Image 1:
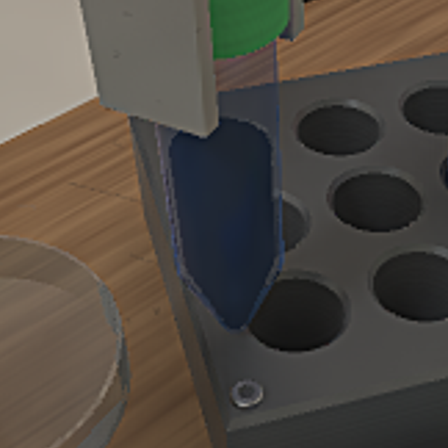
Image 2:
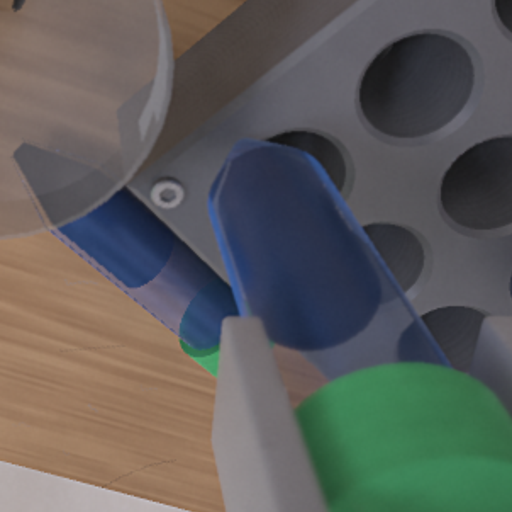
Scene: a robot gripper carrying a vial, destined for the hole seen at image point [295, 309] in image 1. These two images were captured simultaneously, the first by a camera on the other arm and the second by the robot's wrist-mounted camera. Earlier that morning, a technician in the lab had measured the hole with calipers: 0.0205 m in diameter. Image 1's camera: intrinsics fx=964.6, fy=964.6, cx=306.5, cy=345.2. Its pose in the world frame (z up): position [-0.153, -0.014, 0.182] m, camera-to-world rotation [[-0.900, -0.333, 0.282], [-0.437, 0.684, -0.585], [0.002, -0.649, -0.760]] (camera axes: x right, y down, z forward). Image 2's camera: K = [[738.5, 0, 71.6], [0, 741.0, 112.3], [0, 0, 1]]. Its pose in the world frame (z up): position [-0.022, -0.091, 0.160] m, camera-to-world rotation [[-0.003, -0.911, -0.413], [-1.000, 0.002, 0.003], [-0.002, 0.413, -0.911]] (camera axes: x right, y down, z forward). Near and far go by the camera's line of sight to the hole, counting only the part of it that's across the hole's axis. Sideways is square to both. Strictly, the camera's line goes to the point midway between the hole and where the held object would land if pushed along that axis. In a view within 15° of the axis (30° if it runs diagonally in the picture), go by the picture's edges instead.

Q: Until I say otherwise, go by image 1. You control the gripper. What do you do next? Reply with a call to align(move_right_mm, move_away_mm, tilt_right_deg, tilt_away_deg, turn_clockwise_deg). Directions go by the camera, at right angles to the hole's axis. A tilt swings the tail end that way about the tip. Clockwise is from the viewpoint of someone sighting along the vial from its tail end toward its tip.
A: align(12.1, 5.1, 0, 0, 0)
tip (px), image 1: [235, 324]
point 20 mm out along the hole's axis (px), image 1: [294, 237]
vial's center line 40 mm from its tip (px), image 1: [221, 163]
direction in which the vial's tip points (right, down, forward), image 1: [0.00, 0.65, 0.76]
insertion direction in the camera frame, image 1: [0.00, 0.65, 0.76]
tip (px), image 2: [245, 150]
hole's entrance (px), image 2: [293, 182]
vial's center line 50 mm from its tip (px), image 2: [332, 336]
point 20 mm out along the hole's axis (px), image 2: [326, 242]
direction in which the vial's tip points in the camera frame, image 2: [0.00, -0.41, 0.91]
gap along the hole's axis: 2.2 mm
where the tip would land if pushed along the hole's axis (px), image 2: [243, 144]
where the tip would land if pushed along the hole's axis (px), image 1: [236, 331]

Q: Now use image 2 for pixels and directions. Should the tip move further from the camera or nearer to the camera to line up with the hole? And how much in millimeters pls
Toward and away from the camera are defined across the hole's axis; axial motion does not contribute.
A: further, 12.0 mm
